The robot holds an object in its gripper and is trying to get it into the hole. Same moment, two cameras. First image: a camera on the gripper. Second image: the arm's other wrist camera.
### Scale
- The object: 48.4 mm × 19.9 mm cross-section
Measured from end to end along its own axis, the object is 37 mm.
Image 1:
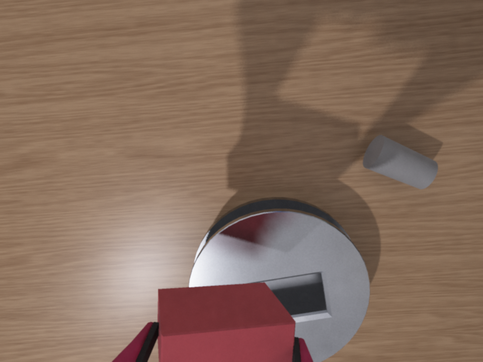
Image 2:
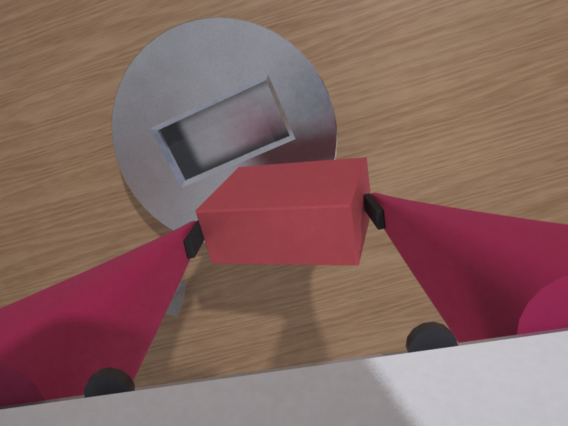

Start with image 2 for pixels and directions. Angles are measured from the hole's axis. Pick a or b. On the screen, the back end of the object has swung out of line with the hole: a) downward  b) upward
a
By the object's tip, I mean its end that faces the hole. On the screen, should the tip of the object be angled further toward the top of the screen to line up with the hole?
No
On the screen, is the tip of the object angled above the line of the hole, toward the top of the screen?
Yes
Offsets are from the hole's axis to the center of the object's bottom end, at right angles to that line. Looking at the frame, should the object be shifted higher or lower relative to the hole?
Higher
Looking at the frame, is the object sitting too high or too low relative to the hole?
Too low
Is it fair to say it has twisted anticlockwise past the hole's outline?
No
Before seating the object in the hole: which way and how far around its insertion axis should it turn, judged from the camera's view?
counterclockwise 14.3°
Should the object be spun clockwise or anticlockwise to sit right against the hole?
anticlockwise
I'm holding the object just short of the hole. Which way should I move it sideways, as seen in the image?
Left.
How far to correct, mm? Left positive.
37 mm
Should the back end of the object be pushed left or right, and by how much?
Right, 13.4°
